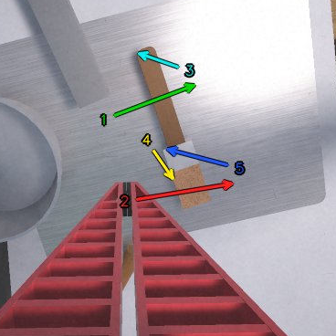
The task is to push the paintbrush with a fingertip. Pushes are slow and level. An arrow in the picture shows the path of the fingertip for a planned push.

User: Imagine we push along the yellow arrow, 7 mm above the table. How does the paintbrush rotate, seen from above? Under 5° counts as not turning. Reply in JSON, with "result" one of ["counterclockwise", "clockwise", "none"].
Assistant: {"result": "none"}
